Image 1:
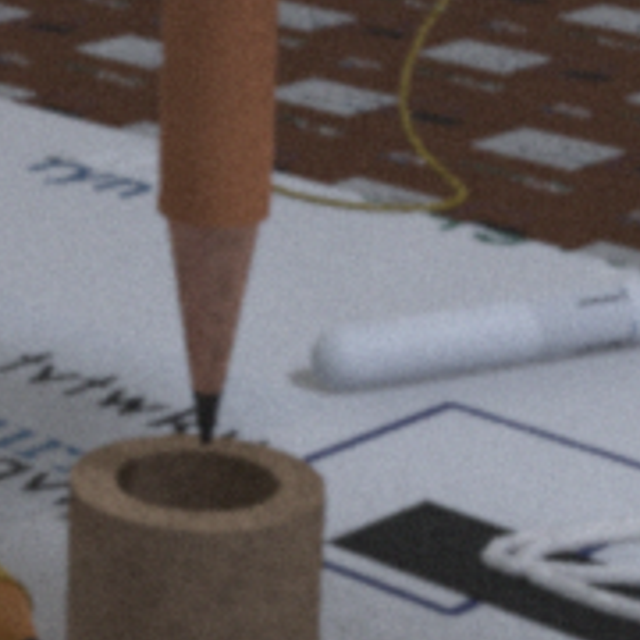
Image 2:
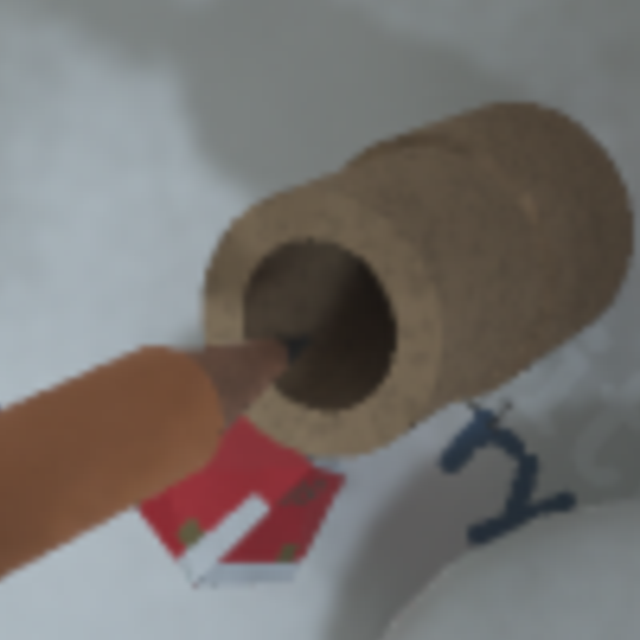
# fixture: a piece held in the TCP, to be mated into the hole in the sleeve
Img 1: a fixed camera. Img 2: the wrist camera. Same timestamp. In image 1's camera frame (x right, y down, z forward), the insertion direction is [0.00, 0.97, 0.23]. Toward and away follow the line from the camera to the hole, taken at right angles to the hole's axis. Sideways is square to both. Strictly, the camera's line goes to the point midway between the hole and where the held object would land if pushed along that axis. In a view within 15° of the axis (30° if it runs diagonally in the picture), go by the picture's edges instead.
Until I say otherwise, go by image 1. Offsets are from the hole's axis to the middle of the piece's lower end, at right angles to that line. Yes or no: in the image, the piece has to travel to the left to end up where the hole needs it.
Yes

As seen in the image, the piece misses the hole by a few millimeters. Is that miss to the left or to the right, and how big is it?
To the right, 1 mm

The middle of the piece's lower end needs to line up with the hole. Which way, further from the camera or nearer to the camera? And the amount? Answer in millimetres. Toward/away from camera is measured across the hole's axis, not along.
0 mm

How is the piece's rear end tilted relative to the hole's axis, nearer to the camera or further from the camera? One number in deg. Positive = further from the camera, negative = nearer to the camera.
-0.2
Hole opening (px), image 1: [197, 480]
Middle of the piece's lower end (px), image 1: [205, 444]
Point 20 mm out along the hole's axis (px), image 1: [201, 345]
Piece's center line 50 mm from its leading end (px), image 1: [217, 98]
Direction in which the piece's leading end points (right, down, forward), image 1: [0.00, 0.97, 0.23]
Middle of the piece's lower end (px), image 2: [304, 340]
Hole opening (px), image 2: [317, 325]
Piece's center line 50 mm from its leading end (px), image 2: [84, 451]
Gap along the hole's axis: 6 mm
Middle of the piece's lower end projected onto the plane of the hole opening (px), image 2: [324, 329]
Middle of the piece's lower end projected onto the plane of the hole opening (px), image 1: [204, 482]
